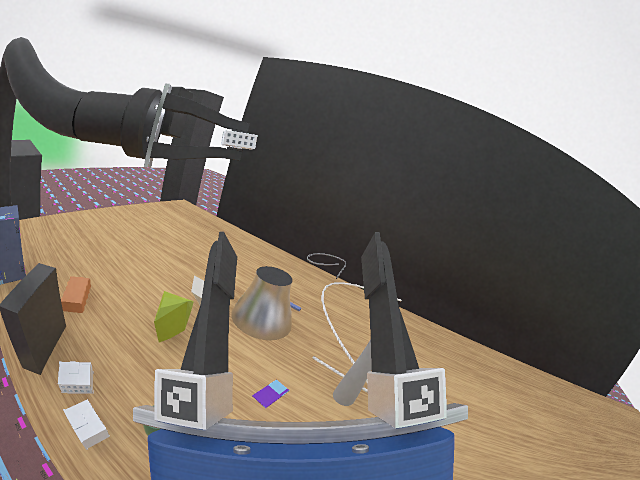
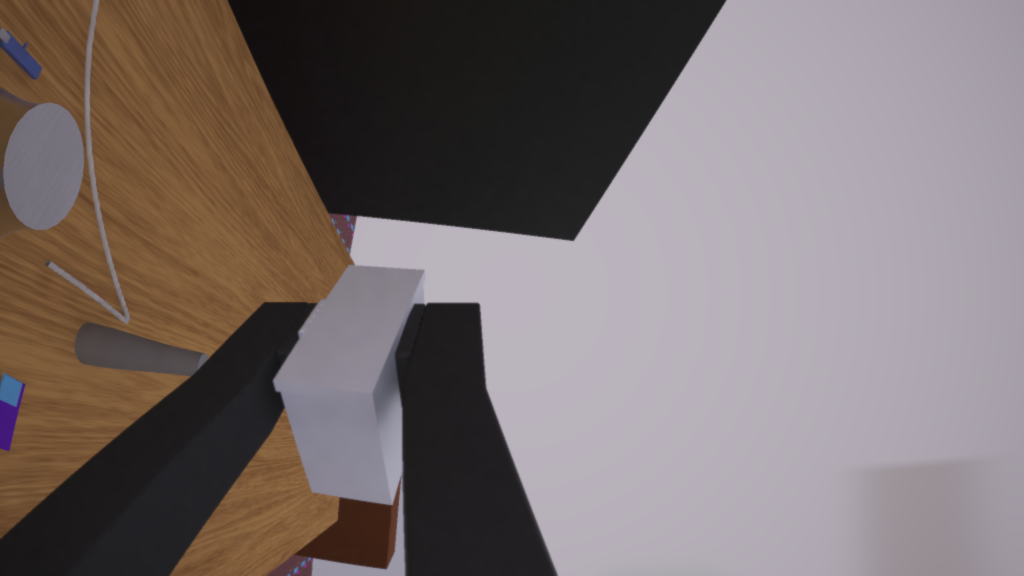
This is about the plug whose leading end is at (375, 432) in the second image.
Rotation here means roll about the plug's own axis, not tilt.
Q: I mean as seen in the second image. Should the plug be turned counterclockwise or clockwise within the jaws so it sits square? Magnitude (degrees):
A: Counterclockwise, 5°
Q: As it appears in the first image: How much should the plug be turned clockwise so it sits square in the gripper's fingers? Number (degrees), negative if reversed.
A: 5
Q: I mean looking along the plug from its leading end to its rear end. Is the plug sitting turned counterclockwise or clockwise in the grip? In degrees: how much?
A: Counterclockwise, 5°
